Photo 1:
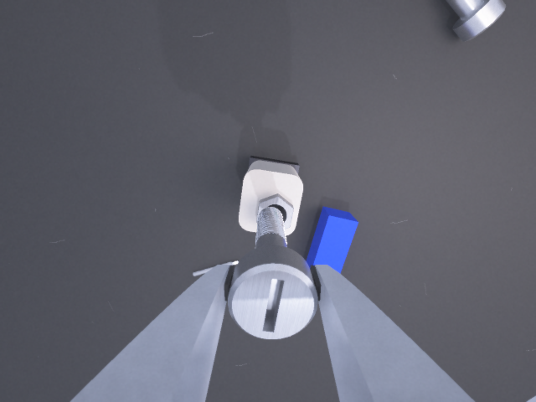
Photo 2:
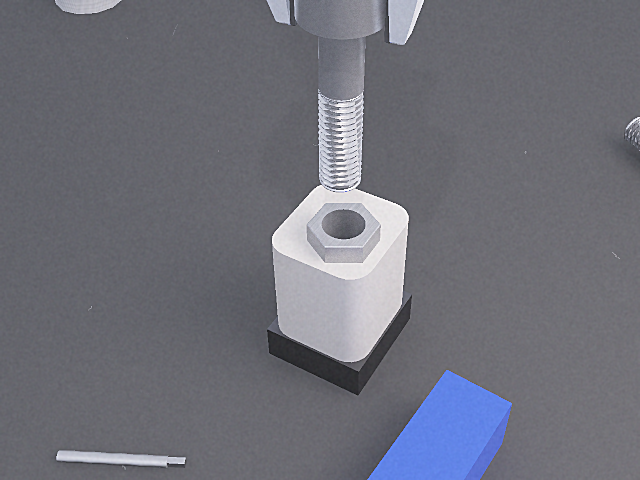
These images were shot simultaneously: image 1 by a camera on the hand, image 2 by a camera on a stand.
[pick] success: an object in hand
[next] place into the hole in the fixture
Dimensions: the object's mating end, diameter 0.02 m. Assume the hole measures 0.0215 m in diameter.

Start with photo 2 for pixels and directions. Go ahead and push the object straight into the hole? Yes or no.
No. Shift the object 1.8 mm right and 7.0 mm closer to the camera. Then guide it straight in.
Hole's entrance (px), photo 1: [274, 215]
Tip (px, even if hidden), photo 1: [270, 217]
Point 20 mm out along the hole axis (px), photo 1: [275, 223]
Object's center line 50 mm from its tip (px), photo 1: [271, 245]
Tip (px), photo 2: [339, 179]
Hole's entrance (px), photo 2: [343, 224]
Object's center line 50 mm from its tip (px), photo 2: [341, 91]
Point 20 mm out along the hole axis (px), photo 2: [343, 192]
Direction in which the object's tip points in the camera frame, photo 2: [0.01, 0.71, 0.71]
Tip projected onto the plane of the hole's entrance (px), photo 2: [339, 214]
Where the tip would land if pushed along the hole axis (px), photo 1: [270, 209]
